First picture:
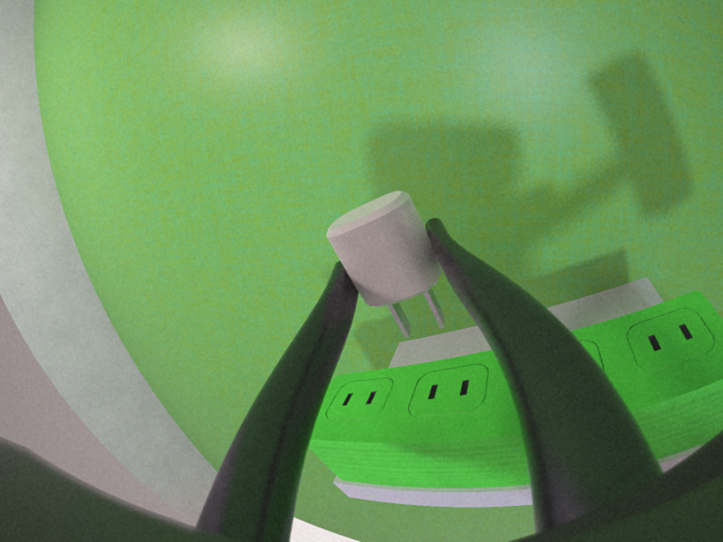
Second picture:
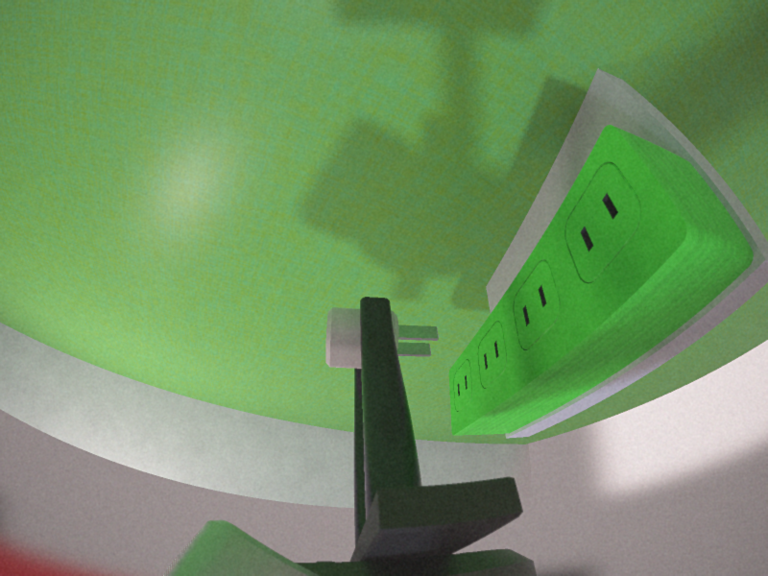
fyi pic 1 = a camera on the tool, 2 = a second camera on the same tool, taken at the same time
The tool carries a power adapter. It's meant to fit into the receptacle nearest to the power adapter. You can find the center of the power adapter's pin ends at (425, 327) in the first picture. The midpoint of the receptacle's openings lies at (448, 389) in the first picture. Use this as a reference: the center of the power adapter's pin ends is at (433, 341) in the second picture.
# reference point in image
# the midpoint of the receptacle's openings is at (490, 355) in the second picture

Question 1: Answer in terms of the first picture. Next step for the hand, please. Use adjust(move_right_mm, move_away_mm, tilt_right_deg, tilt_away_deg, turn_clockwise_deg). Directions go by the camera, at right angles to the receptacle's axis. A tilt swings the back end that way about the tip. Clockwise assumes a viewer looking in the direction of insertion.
adjust(-2.5, -4.8, 0, 3, 8)

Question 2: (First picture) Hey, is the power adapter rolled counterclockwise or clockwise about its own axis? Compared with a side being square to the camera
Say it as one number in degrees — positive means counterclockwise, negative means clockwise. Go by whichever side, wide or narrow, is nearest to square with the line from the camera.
-19

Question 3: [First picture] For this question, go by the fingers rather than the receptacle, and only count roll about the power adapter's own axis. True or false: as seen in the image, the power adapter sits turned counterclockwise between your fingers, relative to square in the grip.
False

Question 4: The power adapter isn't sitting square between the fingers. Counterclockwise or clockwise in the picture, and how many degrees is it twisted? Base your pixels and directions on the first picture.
Clockwise, 9°
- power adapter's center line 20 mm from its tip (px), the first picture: (401, 280)
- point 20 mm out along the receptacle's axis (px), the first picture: (428, 351)
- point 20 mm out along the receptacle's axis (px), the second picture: (448, 353)
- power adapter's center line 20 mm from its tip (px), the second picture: (388, 340)
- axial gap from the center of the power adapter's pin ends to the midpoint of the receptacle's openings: 26.1 mm
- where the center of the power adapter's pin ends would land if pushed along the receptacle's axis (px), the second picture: (489, 344)
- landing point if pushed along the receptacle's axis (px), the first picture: (450, 379)
